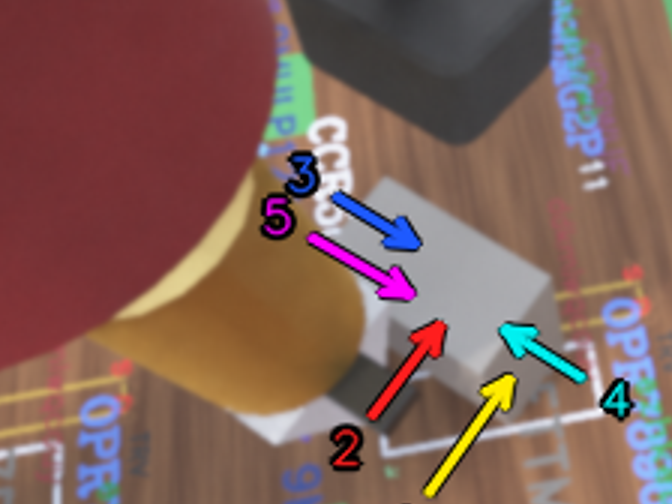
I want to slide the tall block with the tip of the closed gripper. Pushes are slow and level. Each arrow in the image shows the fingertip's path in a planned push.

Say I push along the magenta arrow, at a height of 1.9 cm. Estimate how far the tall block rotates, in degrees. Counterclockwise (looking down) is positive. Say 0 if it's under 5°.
0
